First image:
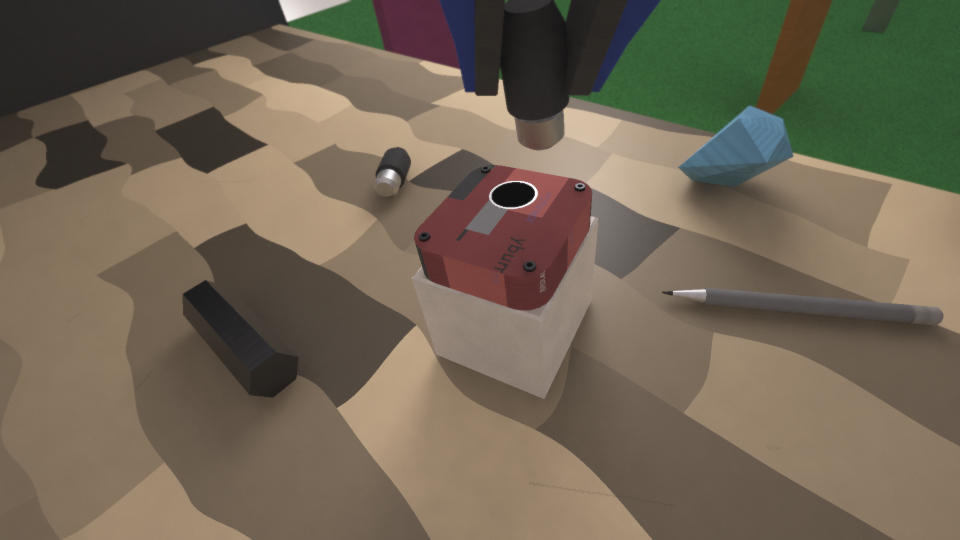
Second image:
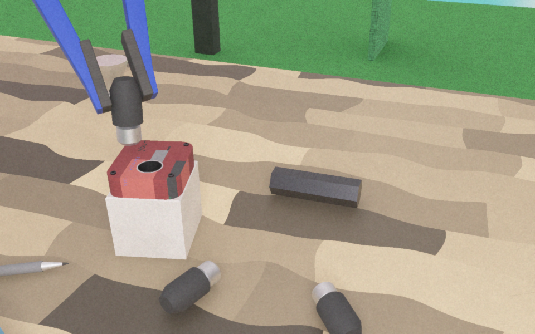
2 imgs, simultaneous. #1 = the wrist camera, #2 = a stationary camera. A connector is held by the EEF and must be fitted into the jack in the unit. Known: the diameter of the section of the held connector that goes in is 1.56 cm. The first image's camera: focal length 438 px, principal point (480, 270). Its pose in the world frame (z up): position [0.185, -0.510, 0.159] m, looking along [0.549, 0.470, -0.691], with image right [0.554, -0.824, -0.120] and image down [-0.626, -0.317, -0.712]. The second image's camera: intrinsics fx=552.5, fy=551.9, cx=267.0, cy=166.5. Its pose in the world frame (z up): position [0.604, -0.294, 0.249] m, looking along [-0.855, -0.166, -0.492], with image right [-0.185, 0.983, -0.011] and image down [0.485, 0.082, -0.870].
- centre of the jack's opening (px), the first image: (513, 194)
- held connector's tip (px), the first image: (541, 140)
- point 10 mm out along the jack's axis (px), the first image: (511, 170)
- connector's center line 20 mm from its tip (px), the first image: (535, 84)
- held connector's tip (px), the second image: (129, 143)
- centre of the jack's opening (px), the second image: (149, 166)
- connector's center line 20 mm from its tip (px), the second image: (127, 113)
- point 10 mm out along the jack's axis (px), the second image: (148, 153)
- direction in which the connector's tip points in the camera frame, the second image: [-0.01, 0.93, 0.37]
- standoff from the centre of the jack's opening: 20.3 mm
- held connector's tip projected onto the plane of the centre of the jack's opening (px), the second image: (133, 170)
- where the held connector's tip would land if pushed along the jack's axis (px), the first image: (542, 190)
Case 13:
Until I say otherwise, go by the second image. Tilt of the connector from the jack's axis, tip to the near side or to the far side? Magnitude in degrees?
6.9° to the near side
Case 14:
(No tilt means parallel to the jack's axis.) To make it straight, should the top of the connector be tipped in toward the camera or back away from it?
It should be tipped 6.9 degrees in toward the camera.
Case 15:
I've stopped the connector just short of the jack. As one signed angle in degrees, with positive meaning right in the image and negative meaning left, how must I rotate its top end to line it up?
-3.2°
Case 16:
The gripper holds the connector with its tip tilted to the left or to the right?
The tip is tilted to the left.
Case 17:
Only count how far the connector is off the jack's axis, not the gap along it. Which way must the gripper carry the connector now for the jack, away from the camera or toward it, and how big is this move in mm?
Away from the camera, 1.9 mm.
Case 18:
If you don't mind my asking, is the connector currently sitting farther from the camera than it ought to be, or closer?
closer
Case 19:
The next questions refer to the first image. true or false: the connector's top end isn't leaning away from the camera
true
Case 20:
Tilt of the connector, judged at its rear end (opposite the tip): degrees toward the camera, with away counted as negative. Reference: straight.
6.6°
